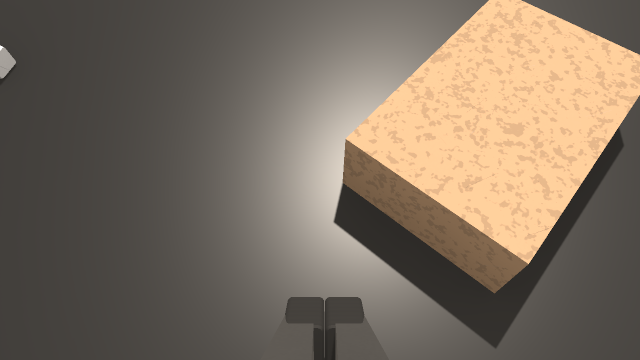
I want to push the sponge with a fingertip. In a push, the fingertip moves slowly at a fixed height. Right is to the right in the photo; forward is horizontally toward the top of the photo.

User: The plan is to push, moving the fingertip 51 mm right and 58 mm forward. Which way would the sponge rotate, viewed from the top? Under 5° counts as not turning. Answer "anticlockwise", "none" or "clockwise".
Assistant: none

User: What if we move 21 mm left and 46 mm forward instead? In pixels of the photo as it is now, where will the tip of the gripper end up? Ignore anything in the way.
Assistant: (258, 184)

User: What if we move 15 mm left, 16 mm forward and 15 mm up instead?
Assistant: (268, 252)
